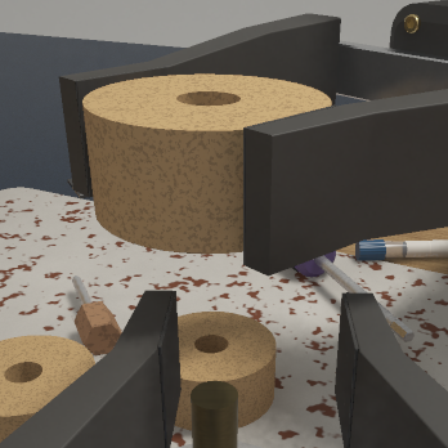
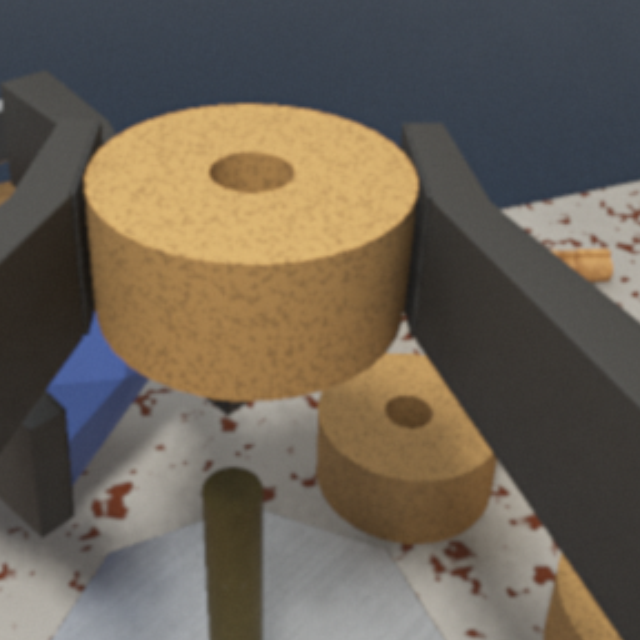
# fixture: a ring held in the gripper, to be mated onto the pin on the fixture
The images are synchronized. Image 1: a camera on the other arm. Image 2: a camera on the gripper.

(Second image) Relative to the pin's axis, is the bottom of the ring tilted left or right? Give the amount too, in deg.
1° left
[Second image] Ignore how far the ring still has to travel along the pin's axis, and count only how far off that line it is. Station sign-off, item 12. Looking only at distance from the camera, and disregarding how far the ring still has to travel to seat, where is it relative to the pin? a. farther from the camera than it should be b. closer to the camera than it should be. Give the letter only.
b
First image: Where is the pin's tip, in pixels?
(214, 394)
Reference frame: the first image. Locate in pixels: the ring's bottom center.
(211, 207)
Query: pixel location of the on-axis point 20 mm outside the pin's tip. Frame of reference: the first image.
(213, 321)
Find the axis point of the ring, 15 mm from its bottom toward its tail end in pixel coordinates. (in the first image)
(209, 134)
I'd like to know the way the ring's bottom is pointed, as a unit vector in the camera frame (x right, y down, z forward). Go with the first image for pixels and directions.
[-0.02, 0.86, 0.51]
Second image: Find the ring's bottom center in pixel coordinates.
(250, 297)
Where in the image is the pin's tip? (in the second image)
(232, 490)
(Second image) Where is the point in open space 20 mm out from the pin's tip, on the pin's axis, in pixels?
(230, 405)
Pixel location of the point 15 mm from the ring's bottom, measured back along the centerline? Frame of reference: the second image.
(251, 213)
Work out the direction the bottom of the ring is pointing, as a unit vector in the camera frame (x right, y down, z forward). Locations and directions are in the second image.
[-0.02, 0.88, 0.48]
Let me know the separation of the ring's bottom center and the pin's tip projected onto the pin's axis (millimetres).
44.8
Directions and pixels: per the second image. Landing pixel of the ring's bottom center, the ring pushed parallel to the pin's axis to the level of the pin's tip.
(252, 503)
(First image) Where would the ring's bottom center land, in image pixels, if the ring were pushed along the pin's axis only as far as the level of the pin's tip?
(213, 382)
